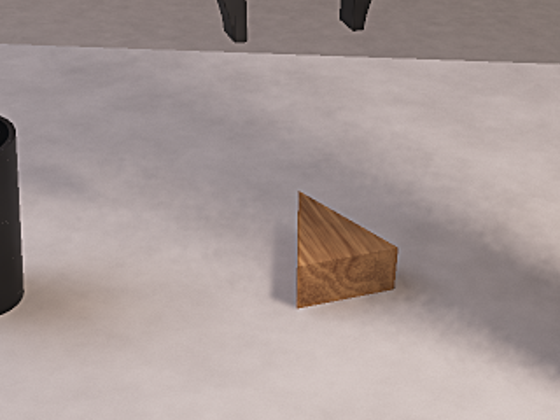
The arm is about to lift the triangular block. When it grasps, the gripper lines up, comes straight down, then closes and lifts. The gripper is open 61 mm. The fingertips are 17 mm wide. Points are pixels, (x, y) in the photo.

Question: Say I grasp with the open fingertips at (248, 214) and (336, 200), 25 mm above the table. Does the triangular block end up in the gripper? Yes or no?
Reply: Yes
